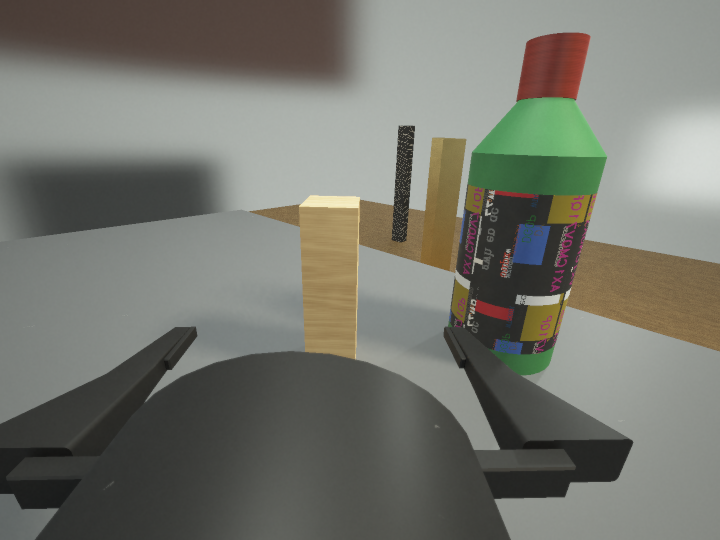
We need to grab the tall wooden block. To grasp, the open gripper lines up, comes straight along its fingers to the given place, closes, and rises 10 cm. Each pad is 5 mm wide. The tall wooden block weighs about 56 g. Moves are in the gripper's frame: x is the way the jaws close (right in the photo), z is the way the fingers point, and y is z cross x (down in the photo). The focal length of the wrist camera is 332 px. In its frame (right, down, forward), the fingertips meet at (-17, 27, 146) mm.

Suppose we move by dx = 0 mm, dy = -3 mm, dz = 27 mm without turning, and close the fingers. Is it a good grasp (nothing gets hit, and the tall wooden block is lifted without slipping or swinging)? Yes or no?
No
